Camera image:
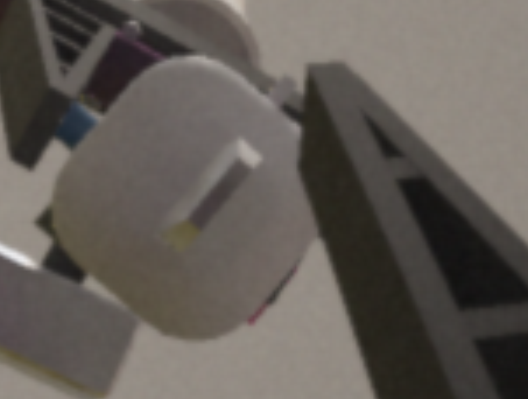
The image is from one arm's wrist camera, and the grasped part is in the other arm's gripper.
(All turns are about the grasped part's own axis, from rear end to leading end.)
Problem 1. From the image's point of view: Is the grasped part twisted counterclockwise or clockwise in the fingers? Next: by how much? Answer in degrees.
Clockwise, 11.5°
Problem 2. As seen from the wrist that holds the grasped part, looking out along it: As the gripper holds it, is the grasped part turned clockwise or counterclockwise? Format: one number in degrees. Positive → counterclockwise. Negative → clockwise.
11.5
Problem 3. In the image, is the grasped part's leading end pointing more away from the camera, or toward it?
Toward
